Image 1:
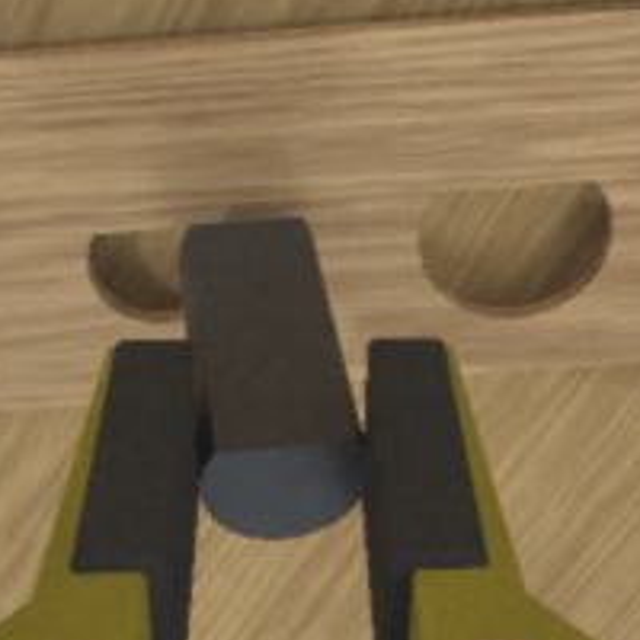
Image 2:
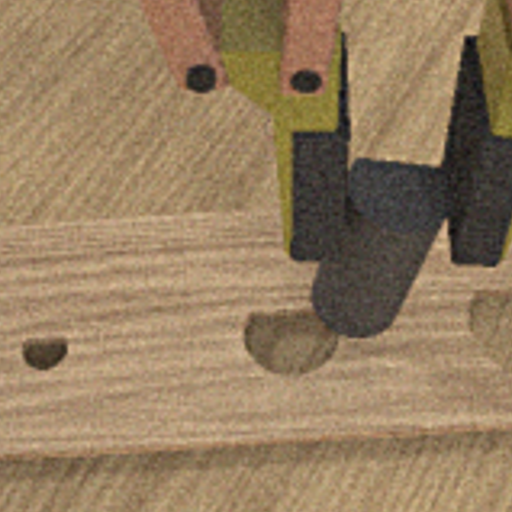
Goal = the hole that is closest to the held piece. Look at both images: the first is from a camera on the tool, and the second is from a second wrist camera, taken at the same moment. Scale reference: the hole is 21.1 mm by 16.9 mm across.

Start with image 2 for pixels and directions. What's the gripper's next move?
Swing the held piece's rear end 8 degrees left and 5 degrees to the far side, pivoting on its tip. Twist it 5 degrees counterclockwise, as seen from its rear end. Shift the held piece 13.5 mm left and 6.7 mm to the near side. Then slide it straight in.
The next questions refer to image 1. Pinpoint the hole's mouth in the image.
[156, 265]
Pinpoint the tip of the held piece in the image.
[246, 252]
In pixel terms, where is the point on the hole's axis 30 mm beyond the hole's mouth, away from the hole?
[134, 392]
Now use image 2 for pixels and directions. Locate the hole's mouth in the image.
[291, 333]
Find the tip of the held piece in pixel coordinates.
[355, 297]
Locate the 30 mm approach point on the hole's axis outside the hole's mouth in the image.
[292, 252]
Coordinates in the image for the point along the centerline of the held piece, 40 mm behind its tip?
[396, 196]
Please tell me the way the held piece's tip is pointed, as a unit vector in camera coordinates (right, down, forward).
[-0.09, 0.36, 0.93]
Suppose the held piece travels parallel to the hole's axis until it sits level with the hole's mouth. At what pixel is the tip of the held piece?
[353, 311]
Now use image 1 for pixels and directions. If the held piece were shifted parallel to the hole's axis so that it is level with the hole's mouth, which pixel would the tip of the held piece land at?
[247, 232]
